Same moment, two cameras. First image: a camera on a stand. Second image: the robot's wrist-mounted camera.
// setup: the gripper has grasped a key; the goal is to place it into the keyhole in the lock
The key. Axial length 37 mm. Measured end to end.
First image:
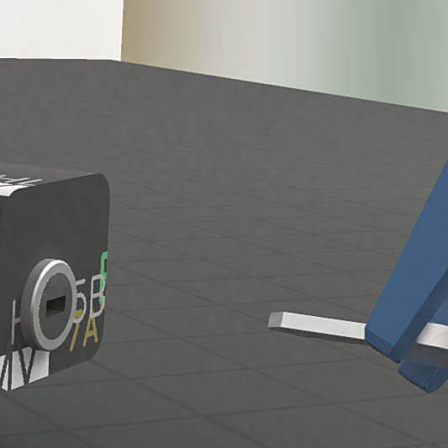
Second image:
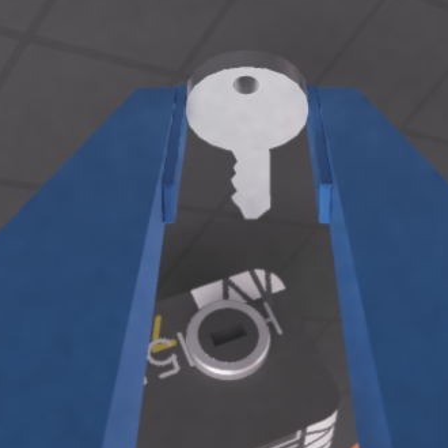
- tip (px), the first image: (270,321)
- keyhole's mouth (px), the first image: (55,306)
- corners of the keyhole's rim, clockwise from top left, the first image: (46,300), (65,295), (64,311), (45,317)
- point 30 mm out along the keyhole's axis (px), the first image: (202,329)
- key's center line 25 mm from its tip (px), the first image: (412,342)
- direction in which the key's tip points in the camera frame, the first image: [-0.91, -0.14, 0.40]
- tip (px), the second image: (251,212)
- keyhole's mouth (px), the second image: (228,334)
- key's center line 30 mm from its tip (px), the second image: (246,92)
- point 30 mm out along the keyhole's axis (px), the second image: (234,245)
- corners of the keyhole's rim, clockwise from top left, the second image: (209,334), (241,322), (247,335), (215,347)
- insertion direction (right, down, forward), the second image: [-0.05, 0.75, 0.66]
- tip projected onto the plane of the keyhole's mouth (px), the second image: (240,347)
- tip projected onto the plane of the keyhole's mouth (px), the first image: (53,288)
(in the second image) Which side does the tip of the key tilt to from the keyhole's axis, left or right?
right
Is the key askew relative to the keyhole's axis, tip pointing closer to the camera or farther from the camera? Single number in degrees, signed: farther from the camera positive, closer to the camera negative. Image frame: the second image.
+1.2
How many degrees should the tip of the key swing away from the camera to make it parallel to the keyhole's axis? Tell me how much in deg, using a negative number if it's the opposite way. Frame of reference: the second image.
-1.2
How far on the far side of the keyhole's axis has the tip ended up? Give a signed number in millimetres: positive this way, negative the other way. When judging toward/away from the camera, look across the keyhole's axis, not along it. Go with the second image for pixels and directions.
-3
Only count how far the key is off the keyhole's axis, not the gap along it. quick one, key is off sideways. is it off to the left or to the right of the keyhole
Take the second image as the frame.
to the right
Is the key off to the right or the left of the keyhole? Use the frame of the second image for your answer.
It's off to the right.
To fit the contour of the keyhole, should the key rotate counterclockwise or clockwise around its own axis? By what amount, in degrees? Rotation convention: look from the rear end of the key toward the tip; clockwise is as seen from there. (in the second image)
counterclockwise, 23.5°
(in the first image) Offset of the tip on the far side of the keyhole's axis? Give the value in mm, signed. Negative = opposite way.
-2
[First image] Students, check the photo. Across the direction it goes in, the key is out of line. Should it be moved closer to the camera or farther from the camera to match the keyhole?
Farther
